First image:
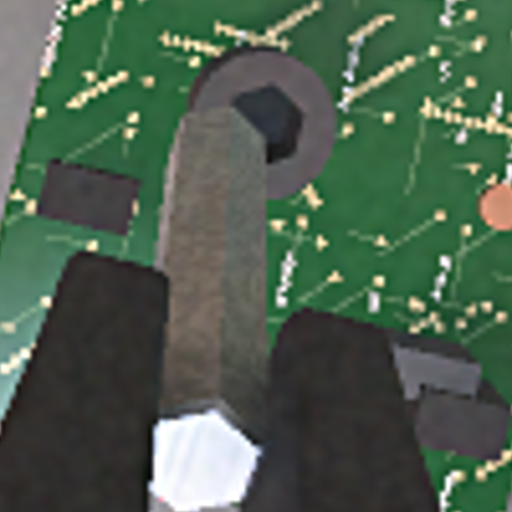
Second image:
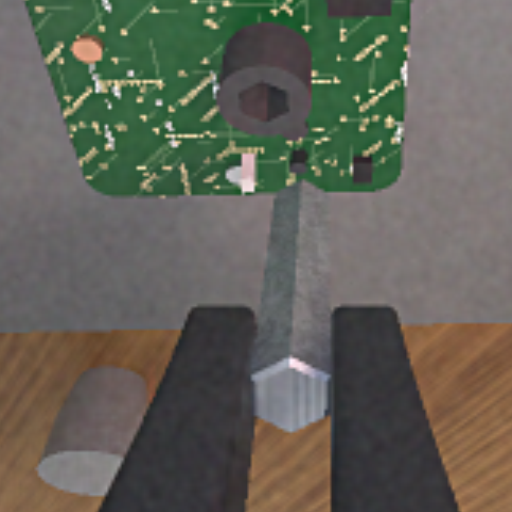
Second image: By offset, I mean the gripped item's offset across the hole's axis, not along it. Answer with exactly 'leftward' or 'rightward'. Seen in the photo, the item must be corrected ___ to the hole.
leftward

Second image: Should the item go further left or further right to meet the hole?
left

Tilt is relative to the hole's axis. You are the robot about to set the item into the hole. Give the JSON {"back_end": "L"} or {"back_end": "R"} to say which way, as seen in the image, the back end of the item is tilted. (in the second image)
{"back_end": "L"}

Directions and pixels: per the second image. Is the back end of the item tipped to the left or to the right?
left

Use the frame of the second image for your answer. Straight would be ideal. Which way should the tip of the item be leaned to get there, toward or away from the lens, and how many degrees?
Toward the lens, 21.8°

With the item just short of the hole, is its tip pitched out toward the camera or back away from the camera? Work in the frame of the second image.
Back away from the camera
